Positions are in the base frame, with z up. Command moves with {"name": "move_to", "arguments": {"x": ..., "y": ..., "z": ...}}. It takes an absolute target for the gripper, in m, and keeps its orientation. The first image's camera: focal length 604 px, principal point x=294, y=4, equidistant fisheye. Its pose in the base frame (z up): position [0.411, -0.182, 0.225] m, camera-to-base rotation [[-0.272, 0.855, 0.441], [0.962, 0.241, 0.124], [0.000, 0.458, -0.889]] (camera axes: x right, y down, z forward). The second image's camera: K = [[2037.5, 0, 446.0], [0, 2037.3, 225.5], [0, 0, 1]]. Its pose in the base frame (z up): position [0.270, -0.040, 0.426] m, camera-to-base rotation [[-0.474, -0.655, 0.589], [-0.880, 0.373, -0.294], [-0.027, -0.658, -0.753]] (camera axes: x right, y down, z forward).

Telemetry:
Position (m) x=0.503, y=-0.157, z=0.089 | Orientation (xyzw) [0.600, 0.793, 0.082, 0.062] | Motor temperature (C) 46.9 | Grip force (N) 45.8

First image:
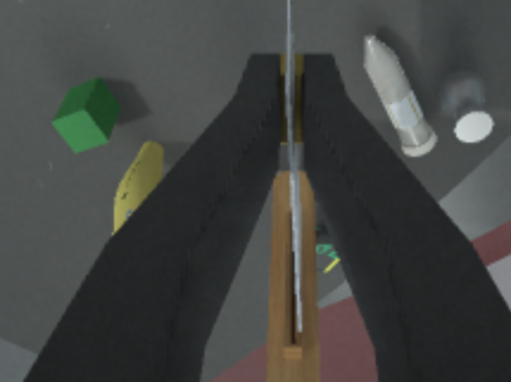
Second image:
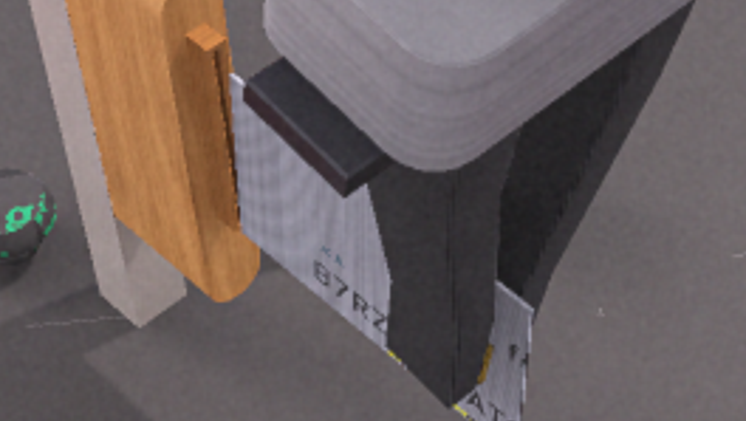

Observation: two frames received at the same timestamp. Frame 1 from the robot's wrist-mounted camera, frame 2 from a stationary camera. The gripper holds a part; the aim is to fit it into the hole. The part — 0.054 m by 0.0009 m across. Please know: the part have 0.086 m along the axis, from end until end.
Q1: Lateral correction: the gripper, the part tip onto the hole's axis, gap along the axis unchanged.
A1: {"name": "move_to", "arguments": {"x": 0.504, "y": -0.159, "z": 0.089}}
